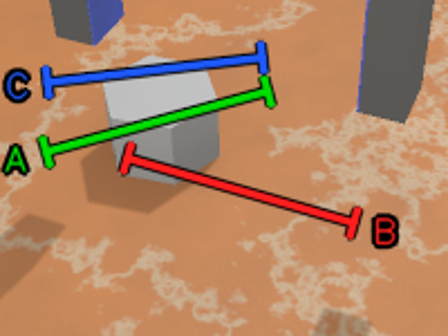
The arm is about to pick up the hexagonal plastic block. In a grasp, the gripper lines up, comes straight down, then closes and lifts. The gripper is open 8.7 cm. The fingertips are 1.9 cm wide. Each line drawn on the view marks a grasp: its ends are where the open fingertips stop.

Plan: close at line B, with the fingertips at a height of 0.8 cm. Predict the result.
A finger hits the hexagonal plastic block on the way in.
